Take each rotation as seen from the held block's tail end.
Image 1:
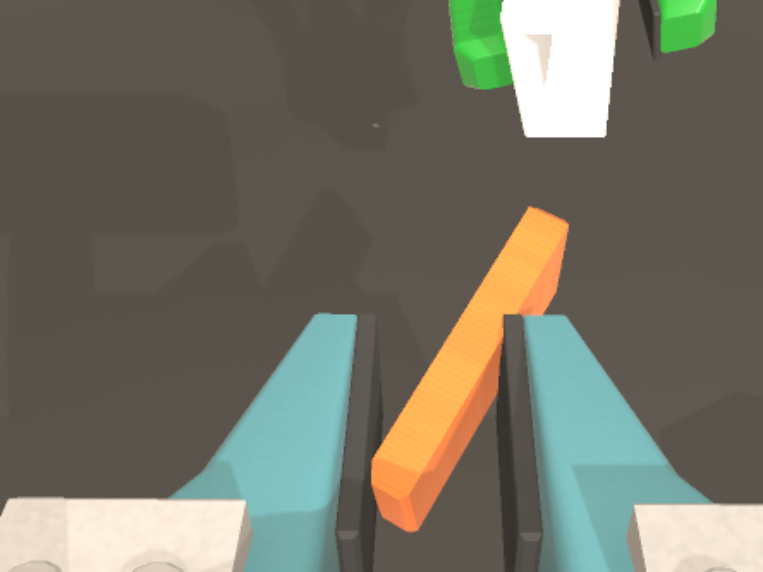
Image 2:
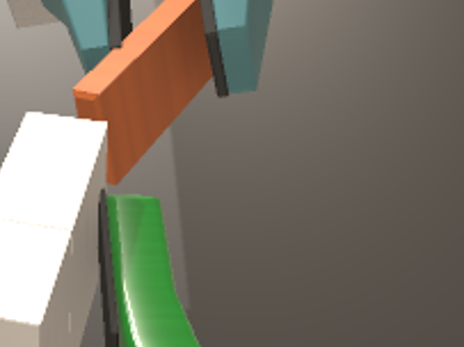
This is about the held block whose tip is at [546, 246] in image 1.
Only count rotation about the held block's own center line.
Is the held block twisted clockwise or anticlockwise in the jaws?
anticlockwise
